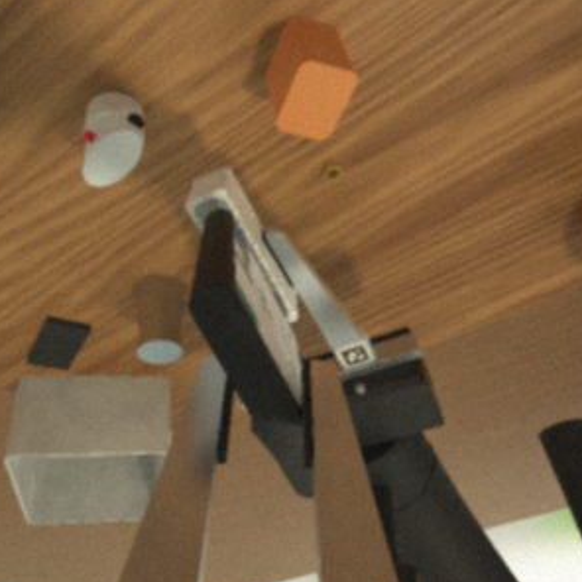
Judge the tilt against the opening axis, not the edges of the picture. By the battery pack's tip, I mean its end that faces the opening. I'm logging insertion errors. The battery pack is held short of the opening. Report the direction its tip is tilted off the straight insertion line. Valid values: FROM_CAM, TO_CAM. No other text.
FROM_CAM

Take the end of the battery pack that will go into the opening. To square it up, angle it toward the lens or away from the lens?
Toward the lens

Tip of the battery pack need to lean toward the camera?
Yes

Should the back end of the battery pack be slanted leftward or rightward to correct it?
It should be slanted leftward.

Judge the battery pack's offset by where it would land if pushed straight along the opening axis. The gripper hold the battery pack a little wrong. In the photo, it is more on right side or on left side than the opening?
Right side

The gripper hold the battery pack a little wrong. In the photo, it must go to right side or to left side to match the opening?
Left side

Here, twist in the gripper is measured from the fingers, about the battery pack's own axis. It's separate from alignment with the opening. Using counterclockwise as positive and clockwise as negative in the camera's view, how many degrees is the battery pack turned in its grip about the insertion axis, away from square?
+29°

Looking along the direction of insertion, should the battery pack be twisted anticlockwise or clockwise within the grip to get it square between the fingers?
clockwise
